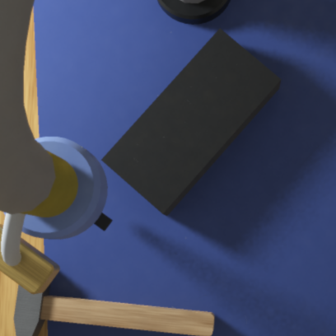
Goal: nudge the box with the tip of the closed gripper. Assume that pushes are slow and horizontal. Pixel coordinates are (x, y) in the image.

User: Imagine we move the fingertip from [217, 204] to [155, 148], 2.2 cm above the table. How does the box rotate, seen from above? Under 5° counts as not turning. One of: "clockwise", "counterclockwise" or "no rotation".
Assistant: clockwise
